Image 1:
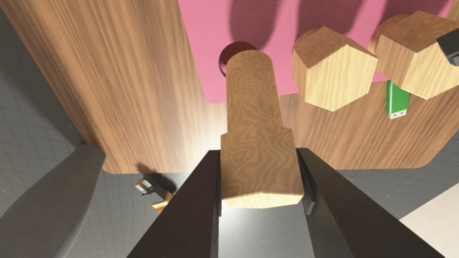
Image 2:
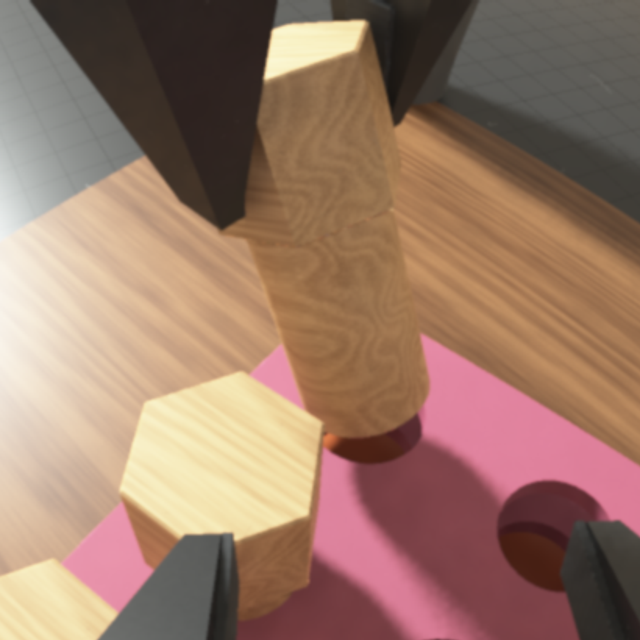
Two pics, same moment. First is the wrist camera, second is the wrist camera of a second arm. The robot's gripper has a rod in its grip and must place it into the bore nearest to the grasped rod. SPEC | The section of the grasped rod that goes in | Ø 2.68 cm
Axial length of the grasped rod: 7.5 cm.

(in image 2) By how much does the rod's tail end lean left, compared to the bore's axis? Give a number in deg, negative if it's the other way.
18

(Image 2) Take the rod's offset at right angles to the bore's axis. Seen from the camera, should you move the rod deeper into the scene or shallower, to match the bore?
Deeper

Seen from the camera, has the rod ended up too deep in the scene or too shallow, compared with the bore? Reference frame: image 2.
Too shallow

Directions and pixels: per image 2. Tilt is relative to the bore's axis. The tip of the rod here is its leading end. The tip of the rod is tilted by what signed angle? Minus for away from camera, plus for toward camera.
+12°
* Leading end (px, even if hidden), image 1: (248, 66)
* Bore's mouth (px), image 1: (239, 63)
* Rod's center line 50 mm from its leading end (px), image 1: (256, 145)
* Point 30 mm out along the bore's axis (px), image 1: (242, 86)
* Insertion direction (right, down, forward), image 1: [-0.01, -0.64, 0.77]
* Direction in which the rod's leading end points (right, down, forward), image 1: [-0.03, -0.88, 0.48]
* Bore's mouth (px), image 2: (366, 413)
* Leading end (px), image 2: (368, 400)
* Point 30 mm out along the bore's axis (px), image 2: (378, 326)
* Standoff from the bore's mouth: 12.9 mm
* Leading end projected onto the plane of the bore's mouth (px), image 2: (363, 434)
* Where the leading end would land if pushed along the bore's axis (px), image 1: (247, 57)
